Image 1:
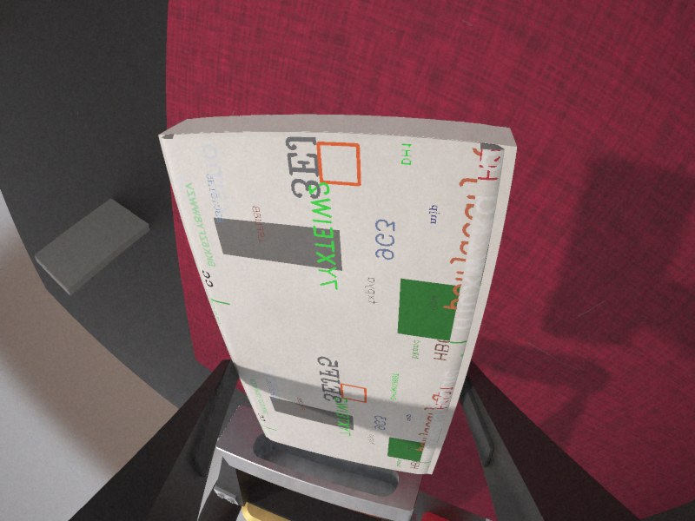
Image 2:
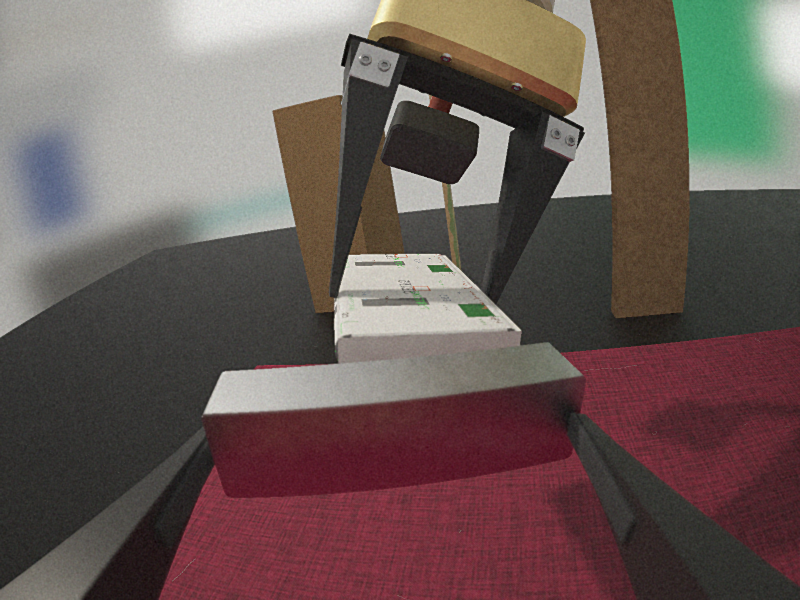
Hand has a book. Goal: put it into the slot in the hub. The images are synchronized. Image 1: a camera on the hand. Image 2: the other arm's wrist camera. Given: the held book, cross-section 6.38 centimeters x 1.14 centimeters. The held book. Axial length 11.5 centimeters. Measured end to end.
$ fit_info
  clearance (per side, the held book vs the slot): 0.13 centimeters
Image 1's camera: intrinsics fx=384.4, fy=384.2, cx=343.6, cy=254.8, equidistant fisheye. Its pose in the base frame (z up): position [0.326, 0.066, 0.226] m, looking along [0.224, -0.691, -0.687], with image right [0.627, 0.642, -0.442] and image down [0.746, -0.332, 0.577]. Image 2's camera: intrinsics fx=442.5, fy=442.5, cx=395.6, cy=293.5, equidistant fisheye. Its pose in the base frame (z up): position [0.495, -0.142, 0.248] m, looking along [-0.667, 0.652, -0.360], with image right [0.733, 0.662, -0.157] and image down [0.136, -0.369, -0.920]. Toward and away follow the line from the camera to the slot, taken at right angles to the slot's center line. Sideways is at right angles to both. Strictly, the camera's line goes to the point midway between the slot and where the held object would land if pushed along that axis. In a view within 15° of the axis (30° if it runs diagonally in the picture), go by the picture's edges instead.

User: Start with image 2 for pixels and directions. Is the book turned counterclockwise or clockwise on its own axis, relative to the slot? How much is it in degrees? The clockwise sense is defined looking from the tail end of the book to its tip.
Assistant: 3° counterclockwise

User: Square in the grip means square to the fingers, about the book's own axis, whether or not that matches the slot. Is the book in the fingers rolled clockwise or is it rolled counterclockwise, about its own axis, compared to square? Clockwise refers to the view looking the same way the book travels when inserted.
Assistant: Clockwise

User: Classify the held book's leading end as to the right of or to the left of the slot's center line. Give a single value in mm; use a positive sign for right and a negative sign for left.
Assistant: 12

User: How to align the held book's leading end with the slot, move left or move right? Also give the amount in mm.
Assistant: 12 mm left

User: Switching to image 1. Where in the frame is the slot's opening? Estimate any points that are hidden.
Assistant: [322, 464]

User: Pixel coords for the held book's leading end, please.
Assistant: [347, 446]

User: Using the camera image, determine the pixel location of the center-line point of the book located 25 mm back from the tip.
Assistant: [344, 414]

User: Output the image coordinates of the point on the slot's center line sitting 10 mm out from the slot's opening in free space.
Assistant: [320, 455]

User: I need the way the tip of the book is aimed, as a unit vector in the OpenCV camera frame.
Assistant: [0.05, 0.81, 0.59]

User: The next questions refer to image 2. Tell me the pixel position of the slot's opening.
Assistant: [406, 391]

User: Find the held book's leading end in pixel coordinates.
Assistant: [431, 347]

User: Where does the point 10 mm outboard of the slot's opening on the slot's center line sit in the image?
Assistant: [401, 374]

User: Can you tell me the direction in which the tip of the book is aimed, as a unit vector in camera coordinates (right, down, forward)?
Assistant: [0.13, 0.31, -0.94]

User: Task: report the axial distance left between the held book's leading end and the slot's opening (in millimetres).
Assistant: 27

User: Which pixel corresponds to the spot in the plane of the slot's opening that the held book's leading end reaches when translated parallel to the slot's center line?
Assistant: [450, 387]

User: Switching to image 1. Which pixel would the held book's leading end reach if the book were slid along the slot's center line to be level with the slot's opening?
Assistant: [350, 472]

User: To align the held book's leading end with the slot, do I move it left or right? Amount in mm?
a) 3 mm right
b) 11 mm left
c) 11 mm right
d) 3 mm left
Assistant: b
